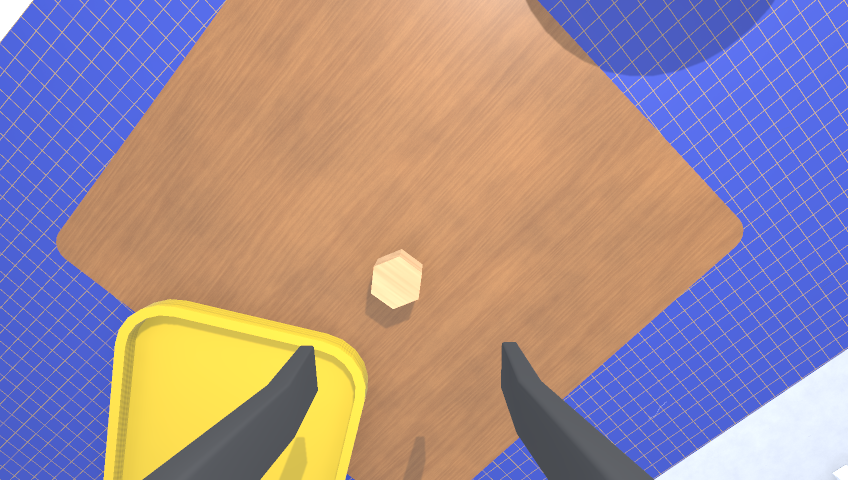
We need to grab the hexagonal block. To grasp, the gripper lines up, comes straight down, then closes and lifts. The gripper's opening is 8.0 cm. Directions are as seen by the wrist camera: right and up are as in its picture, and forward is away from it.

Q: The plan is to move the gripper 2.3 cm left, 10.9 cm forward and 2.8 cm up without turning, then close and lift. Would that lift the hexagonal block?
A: Yes
